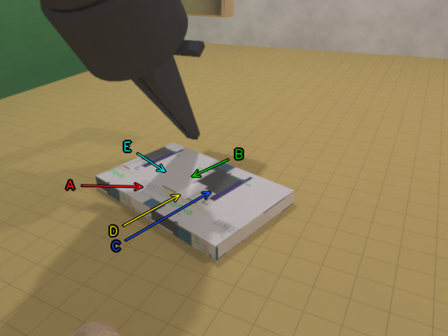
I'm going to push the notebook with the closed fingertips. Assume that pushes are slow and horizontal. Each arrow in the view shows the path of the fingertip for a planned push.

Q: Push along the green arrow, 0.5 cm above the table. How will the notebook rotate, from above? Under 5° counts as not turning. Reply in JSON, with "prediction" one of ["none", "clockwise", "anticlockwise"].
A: {"prediction": "anticlockwise"}
